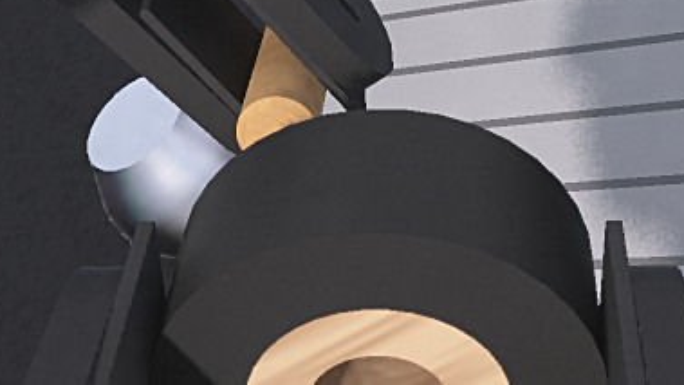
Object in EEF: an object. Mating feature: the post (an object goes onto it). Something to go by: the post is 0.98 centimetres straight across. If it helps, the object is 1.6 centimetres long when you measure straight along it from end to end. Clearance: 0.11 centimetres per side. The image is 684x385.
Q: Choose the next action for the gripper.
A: Swing the object's tail end 9 degrees towards the camera, pivoting on its leading end. Shift the object 14 mm left and 8 mm away from the camera. Then push it straight on.

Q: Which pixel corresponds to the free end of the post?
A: (276,137)

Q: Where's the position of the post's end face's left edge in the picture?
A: (244,133)

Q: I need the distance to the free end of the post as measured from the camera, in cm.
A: 16.4 cm

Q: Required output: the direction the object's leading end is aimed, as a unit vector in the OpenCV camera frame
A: [-0.01, -0.48, 0.88]

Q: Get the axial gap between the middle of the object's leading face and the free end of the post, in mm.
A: 33 mm

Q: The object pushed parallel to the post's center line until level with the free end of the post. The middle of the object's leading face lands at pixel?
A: (400,98)
